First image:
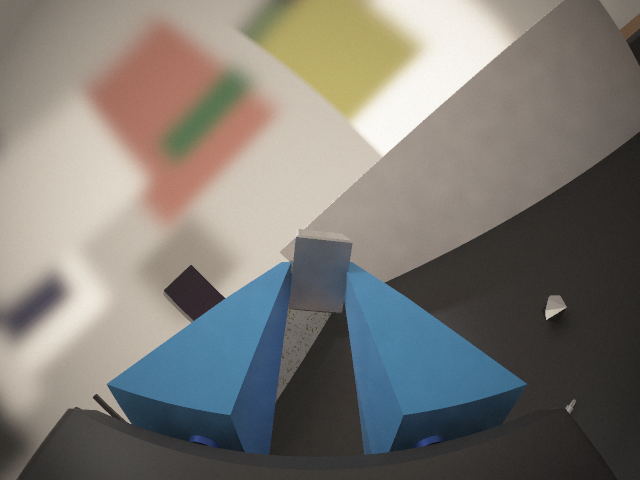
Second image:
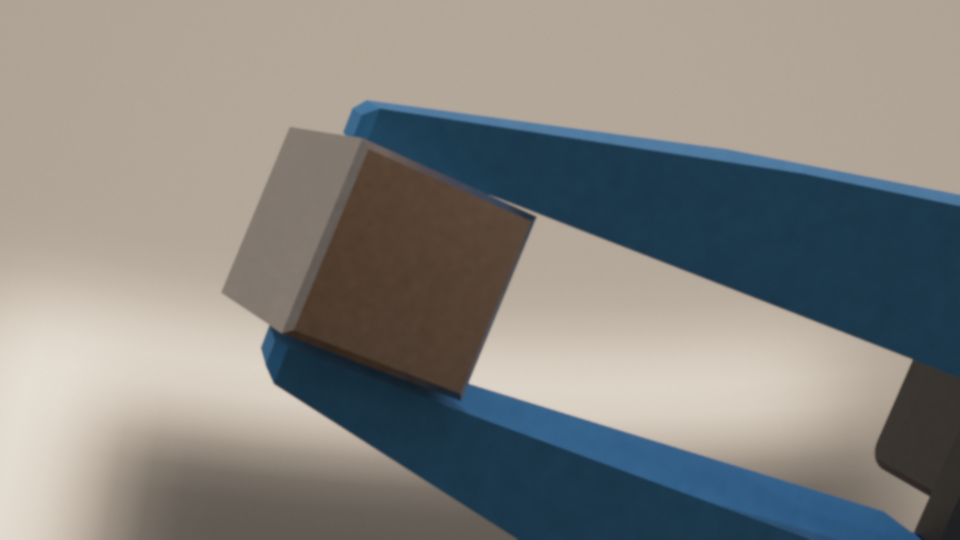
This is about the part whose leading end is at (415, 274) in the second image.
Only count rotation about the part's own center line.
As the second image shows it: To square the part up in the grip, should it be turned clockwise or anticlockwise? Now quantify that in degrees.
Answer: Anticlockwise, 4°
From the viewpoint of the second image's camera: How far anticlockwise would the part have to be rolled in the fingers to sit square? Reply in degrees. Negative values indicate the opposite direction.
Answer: 4
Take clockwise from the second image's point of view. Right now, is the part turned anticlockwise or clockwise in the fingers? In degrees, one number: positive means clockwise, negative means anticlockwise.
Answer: 4
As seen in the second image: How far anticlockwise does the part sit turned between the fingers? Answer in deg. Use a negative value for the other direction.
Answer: -4
